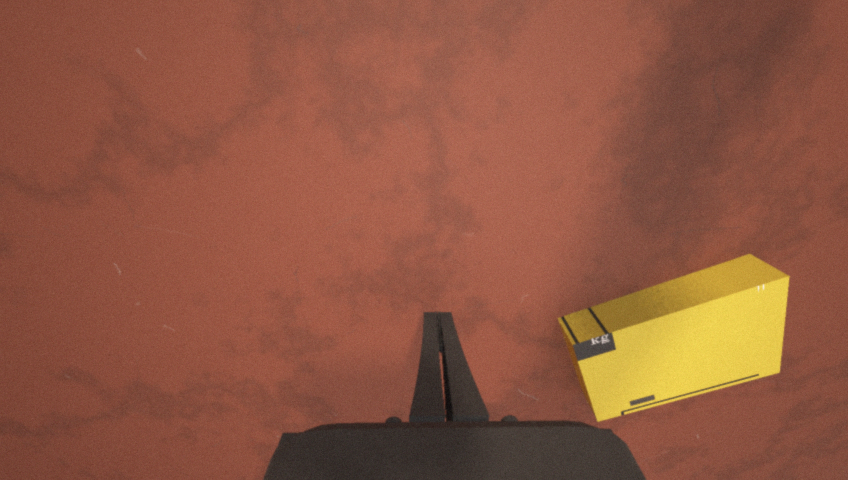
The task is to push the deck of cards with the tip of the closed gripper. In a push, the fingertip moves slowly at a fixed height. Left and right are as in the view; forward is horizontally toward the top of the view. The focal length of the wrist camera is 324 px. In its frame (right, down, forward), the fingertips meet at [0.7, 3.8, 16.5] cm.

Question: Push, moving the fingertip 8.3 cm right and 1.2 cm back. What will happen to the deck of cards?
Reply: It slides along with almost no turn.
